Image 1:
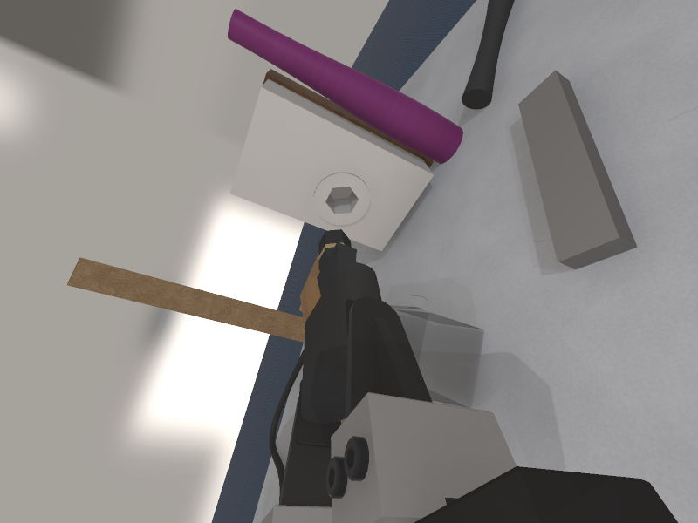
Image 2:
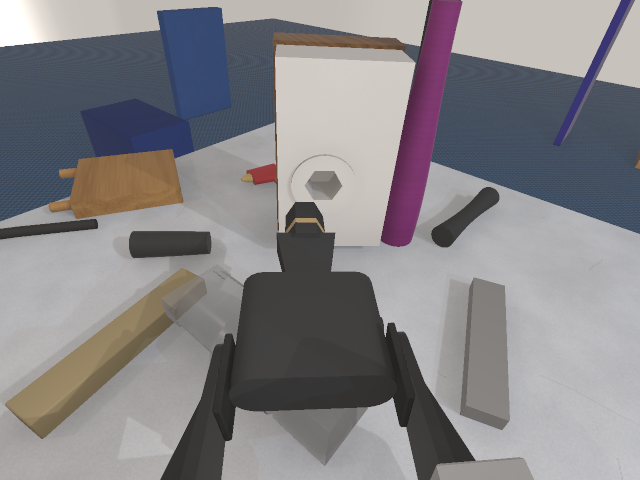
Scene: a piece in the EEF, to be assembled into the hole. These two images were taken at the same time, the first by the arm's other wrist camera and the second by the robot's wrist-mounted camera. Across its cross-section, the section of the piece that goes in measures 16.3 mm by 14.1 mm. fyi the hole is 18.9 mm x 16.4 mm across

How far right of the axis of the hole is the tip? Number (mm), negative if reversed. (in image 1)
-6.0
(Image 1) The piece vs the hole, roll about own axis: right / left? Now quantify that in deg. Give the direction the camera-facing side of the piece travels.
0 deg
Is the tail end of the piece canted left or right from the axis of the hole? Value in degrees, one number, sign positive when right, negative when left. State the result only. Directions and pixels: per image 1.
0
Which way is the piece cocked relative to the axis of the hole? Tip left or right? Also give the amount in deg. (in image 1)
0 deg
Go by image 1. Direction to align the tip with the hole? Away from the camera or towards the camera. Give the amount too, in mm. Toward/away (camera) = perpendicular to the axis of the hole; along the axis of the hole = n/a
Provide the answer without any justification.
8.6 mm towards
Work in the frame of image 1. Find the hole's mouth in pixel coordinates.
(342, 200)
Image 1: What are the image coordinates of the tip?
(334, 241)
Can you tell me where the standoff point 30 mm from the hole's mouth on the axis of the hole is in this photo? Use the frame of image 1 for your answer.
(345, 229)
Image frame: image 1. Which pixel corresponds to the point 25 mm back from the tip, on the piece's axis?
(336, 272)
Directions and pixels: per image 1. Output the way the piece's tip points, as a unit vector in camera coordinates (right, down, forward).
[-0.07, -0.62, 0.78]
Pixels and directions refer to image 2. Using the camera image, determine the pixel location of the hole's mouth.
(323, 185)
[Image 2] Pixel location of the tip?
(304, 215)
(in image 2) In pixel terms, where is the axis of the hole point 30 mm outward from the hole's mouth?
(328, 221)
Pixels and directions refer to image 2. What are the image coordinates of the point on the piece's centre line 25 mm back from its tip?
(306, 252)
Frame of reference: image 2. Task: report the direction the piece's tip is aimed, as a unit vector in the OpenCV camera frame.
[-0.07, -0.62, 0.78]
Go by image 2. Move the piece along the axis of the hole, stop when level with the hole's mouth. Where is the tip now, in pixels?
(302, 184)
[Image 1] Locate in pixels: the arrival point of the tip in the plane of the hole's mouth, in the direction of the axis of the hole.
(332, 214)
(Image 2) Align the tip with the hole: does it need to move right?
Yes
